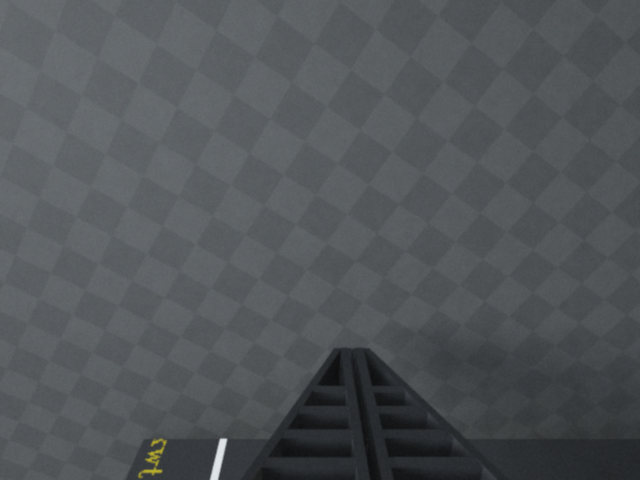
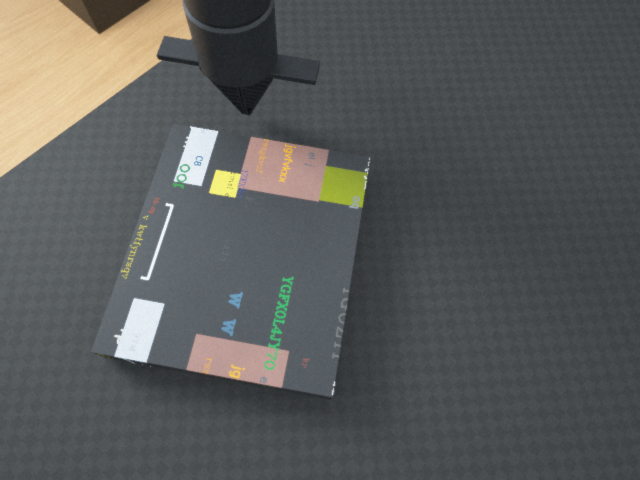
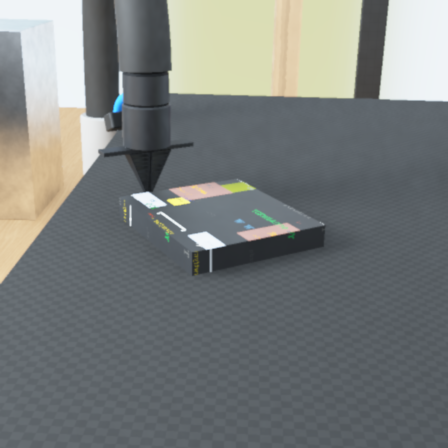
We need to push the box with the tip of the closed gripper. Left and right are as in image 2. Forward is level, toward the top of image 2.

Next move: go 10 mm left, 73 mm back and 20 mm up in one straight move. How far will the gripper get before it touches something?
About 34 mm
